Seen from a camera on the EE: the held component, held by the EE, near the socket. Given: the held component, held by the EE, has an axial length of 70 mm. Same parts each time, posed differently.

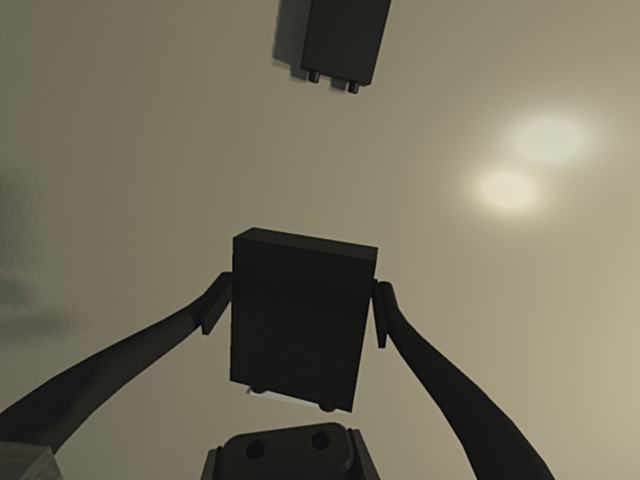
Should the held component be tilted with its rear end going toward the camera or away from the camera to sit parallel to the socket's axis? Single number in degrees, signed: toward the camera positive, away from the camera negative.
+4

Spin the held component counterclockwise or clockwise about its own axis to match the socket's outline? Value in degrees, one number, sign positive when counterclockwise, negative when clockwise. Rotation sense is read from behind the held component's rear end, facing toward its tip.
+22

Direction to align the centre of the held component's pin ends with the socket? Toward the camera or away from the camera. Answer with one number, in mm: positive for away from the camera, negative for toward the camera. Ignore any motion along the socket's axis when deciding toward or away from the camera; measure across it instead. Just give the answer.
+1.4

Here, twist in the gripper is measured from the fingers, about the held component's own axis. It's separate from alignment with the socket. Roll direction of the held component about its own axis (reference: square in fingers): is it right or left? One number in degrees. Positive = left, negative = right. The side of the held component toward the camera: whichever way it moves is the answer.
+8
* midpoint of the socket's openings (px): (288, 444)

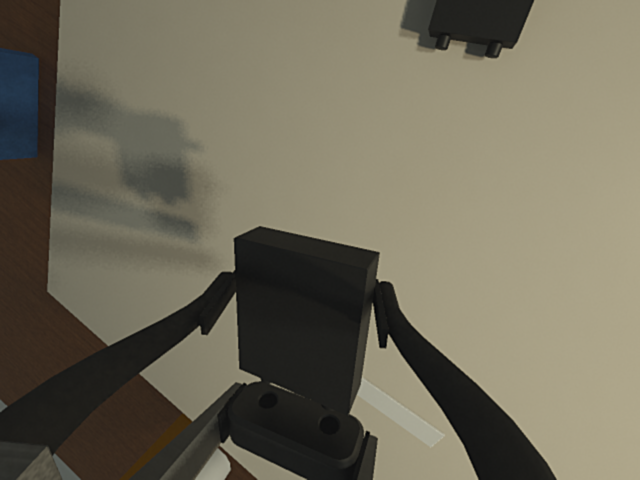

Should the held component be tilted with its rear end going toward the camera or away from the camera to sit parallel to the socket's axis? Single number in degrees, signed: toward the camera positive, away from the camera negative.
-1

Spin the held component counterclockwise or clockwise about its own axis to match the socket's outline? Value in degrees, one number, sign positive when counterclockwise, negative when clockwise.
+1

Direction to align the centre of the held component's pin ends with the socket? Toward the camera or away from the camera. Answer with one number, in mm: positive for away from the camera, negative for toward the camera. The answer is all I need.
-2.3

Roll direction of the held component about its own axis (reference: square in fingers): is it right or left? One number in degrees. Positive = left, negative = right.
+19
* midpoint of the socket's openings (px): (297, 411)

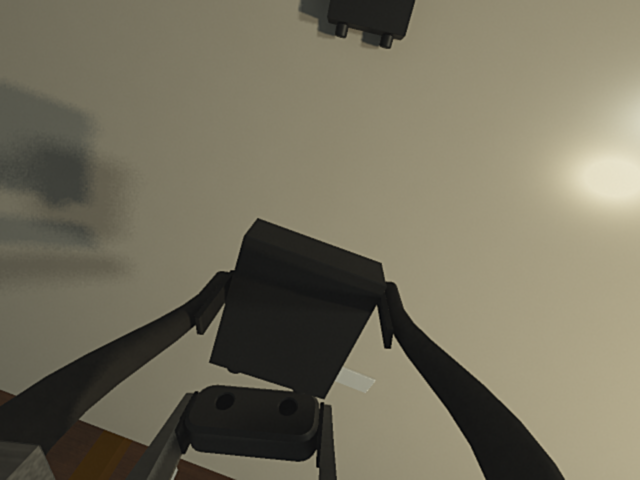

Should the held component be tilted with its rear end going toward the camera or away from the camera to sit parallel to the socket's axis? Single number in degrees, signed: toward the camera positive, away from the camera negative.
-6

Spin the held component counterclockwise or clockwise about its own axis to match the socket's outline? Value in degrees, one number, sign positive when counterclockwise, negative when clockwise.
0

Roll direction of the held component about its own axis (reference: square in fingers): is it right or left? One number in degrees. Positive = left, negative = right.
0
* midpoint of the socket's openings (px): (256, 403)
